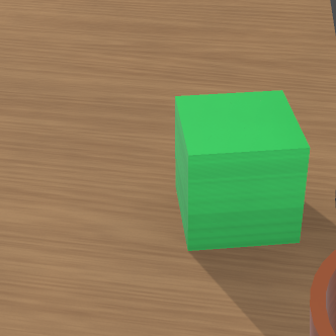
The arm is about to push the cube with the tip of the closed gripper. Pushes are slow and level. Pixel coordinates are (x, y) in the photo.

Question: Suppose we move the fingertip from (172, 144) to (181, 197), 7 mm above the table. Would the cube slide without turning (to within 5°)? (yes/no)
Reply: no
